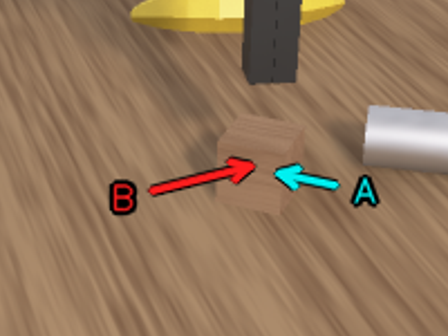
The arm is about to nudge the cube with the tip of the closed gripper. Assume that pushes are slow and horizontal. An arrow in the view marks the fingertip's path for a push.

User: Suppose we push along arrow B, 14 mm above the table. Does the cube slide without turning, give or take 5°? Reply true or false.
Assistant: false
